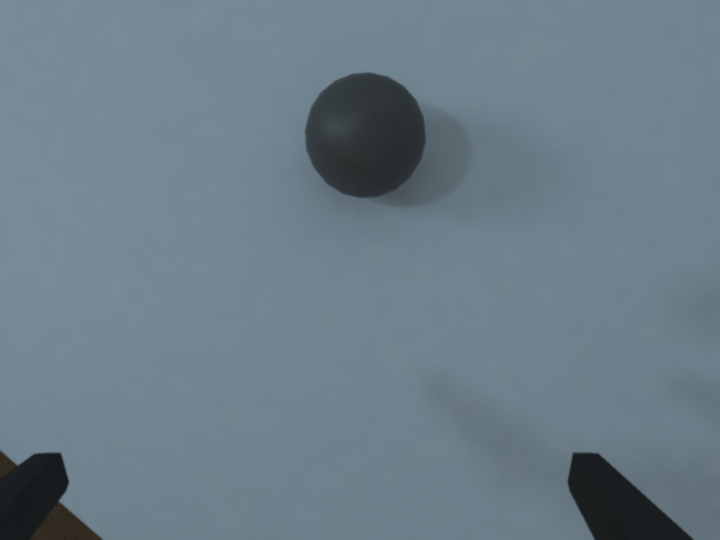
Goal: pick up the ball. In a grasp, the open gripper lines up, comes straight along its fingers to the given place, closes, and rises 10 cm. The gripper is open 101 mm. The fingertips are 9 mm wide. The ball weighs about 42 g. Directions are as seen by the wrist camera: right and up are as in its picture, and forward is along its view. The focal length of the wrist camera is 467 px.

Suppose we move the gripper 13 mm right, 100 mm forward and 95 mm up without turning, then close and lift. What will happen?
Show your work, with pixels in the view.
Open fingertips: [247, 137] and [491, 135]
Their height above the table: 32 mm
Way in: clear.
The fingers overlap it by 19 mm from their tips.
Width at the pads: 49 mm
Once gripped, the pads press on it about 10° from head-on.
Weight: about 42 g
Center of mass: [365, 137]
The pads can hold that.
Answer: It's held firmly, and lifts cleanly.
